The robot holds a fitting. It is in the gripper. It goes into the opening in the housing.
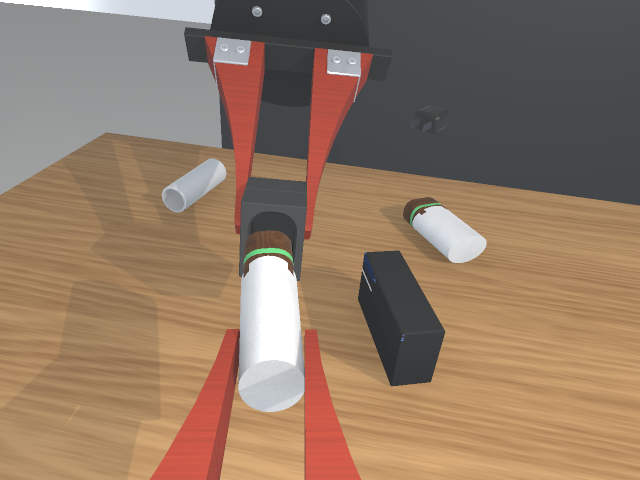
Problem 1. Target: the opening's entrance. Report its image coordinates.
(271, 243)
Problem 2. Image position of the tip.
(268, 255)
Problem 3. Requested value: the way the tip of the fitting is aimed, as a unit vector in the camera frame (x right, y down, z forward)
[-0.10, -0.69, 0.72]
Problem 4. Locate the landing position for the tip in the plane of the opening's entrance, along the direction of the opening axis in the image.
(272, 227)
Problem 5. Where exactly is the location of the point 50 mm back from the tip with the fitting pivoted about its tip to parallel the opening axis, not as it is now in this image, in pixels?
(255, 347)
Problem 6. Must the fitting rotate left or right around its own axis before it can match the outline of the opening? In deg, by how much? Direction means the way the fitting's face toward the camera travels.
Right, 4 degrees
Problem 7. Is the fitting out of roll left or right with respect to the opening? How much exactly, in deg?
Left, 4 degrees
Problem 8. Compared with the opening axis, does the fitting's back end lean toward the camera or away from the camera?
Away
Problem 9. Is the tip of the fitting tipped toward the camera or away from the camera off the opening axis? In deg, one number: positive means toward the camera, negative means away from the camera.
+16
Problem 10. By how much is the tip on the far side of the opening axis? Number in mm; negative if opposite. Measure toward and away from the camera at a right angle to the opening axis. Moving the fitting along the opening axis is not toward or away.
-7.4
